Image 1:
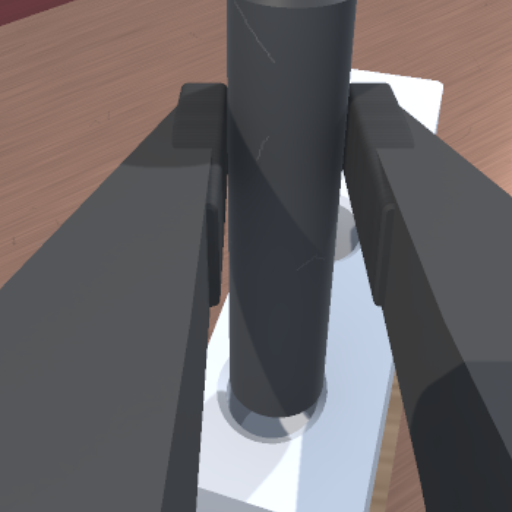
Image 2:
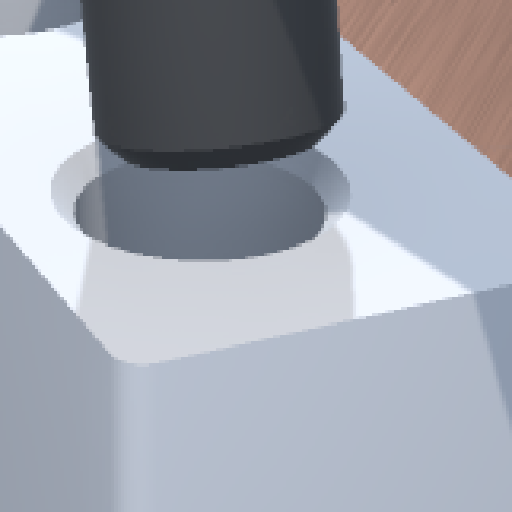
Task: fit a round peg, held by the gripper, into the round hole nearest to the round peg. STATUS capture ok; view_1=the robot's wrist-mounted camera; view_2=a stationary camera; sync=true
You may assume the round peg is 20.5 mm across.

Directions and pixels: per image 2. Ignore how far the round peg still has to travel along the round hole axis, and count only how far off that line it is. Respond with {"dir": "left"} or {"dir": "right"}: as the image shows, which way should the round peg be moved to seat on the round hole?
{"dir": "left"}
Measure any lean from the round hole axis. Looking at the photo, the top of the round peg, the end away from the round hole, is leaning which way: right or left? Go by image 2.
left
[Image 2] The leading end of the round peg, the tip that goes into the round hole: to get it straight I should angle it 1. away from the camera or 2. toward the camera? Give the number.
1
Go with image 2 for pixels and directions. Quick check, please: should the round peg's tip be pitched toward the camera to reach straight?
No
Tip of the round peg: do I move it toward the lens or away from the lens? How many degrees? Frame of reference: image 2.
Away from the lens, 14°
